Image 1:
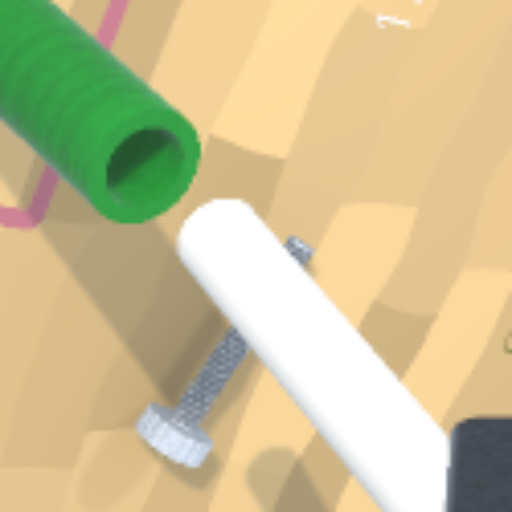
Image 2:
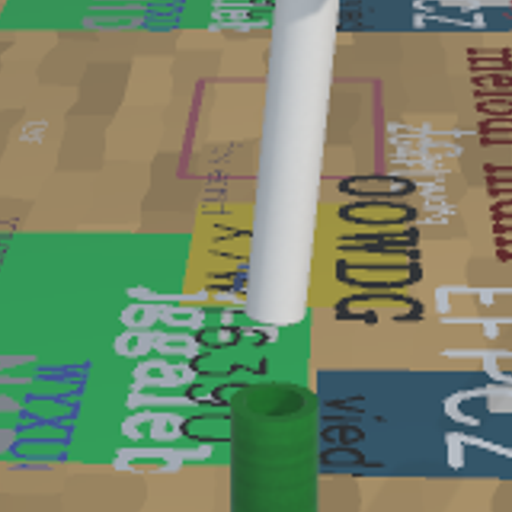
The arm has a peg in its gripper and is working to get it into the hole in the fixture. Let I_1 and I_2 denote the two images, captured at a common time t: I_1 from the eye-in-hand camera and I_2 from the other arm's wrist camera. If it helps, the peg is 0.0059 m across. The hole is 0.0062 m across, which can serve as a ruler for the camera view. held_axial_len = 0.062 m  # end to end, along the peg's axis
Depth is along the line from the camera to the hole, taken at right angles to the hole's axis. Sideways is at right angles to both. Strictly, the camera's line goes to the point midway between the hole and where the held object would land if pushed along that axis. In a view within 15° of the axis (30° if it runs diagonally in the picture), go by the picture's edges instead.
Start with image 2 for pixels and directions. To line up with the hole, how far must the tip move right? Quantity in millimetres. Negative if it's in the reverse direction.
0.0

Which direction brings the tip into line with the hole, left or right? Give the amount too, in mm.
0.0 mm

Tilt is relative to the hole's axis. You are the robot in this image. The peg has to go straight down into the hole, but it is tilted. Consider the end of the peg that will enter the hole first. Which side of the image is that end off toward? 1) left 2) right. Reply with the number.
1

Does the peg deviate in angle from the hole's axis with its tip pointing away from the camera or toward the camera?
Toward

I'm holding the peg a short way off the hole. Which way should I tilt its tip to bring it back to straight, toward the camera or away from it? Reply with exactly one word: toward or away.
away
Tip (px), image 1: (215, 234)
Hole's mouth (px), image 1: (144, 167)
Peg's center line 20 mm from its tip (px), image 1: (354, 401)
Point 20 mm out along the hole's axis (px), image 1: (303, 311)
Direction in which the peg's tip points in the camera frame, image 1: [-0.51, -0.61, 0.61]
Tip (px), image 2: (274, 315)
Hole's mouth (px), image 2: (274, 401)
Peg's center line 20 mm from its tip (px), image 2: (295, 118)
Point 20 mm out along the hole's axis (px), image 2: (274, 215)
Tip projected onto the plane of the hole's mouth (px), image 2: (274, 401)
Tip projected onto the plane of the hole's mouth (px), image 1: (143, 168)

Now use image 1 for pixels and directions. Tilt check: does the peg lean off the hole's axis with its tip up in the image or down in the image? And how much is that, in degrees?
5.3 degrees up

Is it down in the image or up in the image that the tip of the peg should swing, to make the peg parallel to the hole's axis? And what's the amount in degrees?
5.3 degrees down
